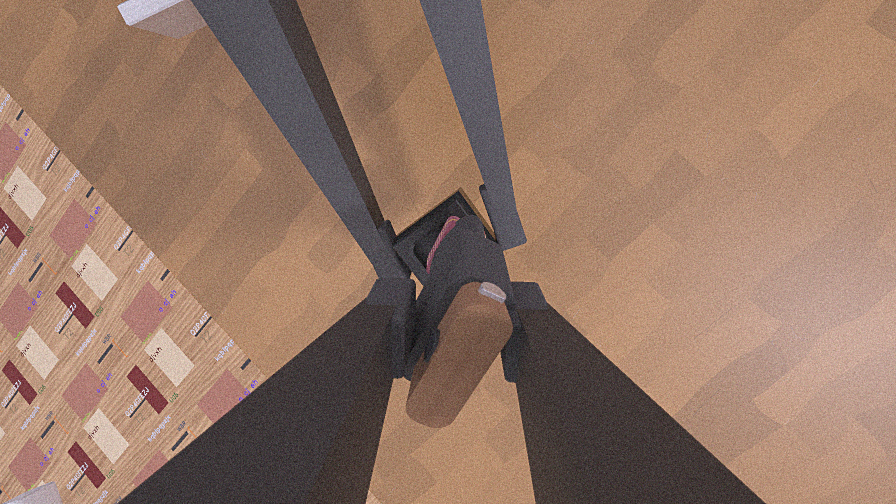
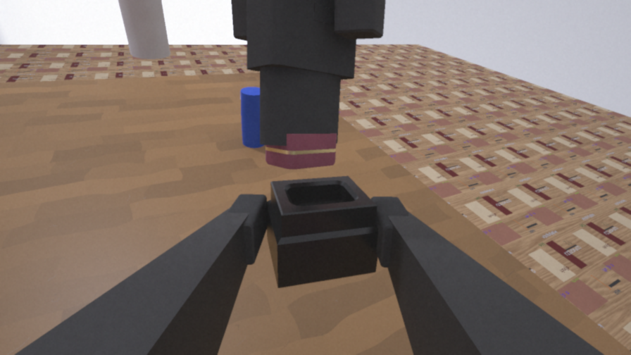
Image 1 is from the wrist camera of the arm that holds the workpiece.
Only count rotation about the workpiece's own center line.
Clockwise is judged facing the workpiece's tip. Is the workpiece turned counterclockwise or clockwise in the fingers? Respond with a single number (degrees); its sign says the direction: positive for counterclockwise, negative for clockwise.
25
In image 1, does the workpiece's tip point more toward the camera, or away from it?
away
